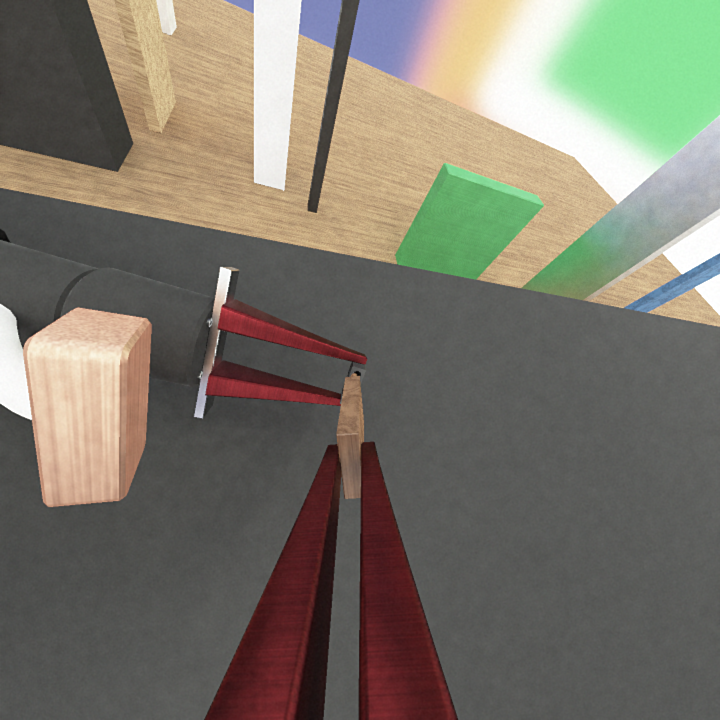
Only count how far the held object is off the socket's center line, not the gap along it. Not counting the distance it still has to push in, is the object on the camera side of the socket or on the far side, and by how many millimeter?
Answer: On the camera side, 1.2 mm.

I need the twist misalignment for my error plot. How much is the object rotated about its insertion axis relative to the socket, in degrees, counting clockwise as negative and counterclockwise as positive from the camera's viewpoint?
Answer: 23°

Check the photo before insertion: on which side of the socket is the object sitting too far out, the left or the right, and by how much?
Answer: The right, 2.1 mm

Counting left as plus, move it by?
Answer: 2.1 mm
